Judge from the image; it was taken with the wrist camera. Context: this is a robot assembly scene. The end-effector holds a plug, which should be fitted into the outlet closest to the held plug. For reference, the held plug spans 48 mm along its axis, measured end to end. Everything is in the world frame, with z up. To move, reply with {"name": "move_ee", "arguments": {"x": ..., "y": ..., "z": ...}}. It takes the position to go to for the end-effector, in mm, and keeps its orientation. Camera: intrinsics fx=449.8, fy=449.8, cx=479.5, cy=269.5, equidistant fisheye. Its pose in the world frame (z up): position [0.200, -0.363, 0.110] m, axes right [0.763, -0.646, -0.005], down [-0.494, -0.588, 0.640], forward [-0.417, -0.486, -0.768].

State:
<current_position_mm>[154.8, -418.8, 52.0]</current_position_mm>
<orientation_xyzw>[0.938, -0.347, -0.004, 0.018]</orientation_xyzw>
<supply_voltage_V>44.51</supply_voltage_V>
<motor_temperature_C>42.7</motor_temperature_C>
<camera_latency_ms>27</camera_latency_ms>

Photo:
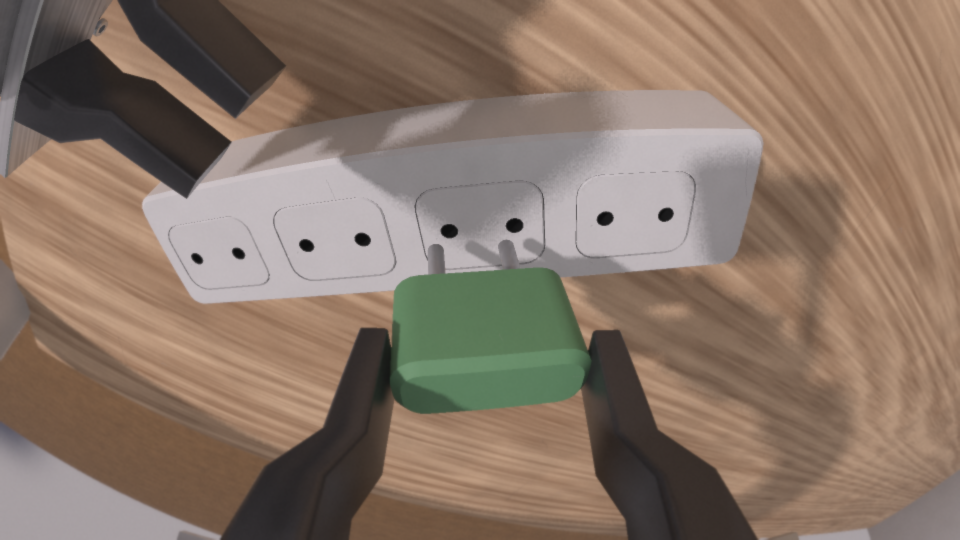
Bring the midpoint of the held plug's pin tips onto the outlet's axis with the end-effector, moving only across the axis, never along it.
{"name": "move_ee", "arguments": {"x": 156.7, "y": -421.2, "z": 52.0}}
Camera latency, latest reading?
27 ms
